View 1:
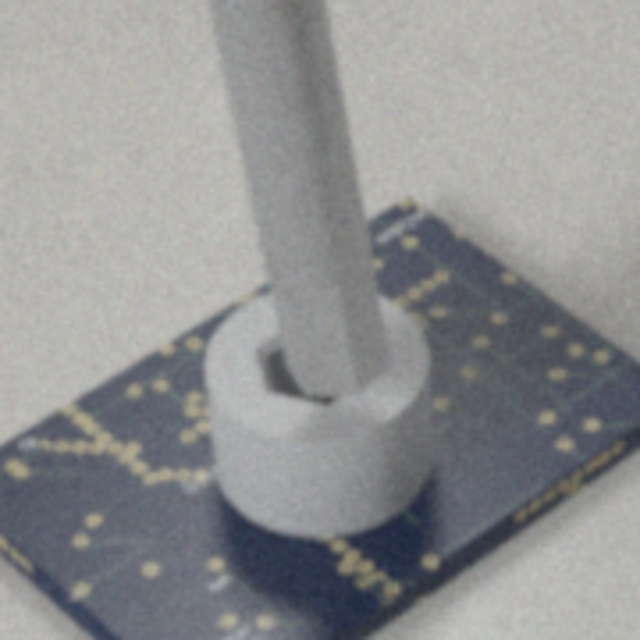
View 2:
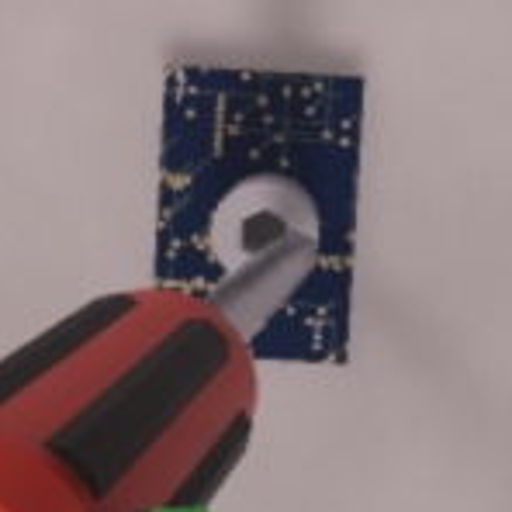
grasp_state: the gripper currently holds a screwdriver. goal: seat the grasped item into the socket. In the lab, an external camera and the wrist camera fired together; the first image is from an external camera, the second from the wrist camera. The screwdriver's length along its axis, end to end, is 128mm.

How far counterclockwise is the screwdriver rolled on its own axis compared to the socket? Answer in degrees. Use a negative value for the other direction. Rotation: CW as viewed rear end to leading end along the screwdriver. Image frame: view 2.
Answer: +11
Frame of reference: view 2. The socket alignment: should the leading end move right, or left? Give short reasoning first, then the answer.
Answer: Leading end at (294, 252), socket at (264, 234)
Gap along the axis ≈ 3.5 mm
Pushed straight in, it lands at (295, 248)
Its miss has a component of 31.2 px right
Scale that way ≈ 6.74 px/mm
Offset = 31.2 / 6.74 = 4.6 mm
So: left
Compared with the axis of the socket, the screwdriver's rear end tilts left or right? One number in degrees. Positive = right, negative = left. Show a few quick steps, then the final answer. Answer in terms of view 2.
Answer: Leading end at (294, 252)
50 mm back along its center line: (217, 328)
If it were straight, that would be at (280, 325)
The difference has a component of 63.5 px left
At about 8.78 px/mm, that's 63.5 / 8.78 = 7.2 mm
Its rear end leans asin(7.2 / 50) = 8° that way, so its leading end points right
So: -8
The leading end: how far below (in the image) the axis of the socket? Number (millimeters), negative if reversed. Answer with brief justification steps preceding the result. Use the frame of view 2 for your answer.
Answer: Leading end at (294, 252), socket at (264, 234)
Gap along the axis ≈ 3.5 mm
Pushed straight in, it lands at (295, 248)
Its miss has a component of 13.3 px down in the image
Scale that way ≈ 6.6 px/mm
Offset = 13.3 / 6.6 = 2.0 mm
So: +2.0
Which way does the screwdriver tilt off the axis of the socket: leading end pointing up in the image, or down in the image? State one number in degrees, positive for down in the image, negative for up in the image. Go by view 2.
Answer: -1
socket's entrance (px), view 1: (316, 360)
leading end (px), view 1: (340, 371)
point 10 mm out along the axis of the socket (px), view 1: (309, 255)
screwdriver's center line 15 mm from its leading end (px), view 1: (305, 194)
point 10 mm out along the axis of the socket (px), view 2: (260, 245)
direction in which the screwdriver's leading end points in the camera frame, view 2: [0.16, 0.07, 0.99]
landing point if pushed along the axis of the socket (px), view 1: (342, 407)
